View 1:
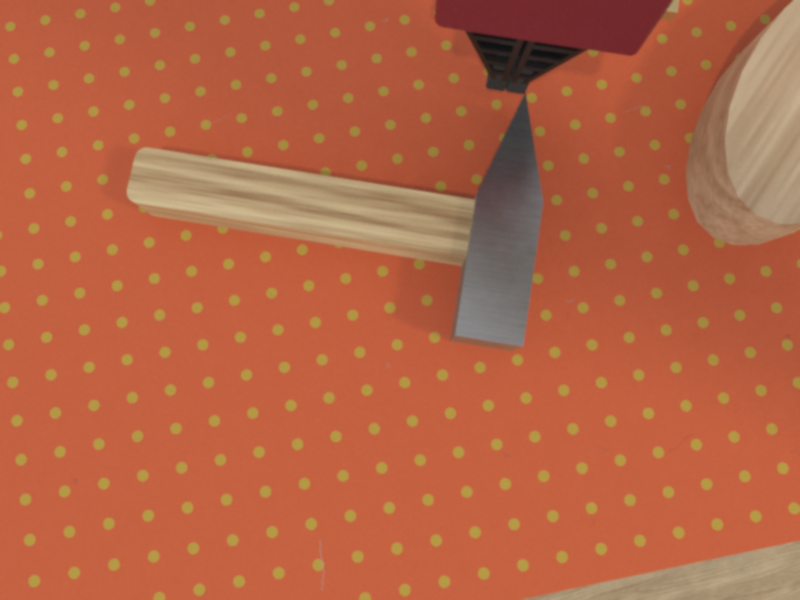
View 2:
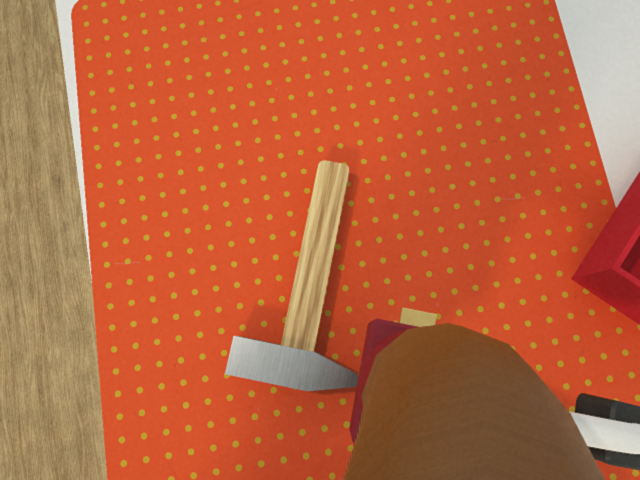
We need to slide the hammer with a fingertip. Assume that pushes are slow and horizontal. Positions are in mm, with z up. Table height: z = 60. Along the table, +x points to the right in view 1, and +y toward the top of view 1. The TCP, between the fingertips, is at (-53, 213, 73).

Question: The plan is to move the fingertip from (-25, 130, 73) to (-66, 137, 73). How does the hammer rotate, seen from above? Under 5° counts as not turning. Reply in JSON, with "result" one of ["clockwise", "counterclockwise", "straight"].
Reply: {"result": "straight"}
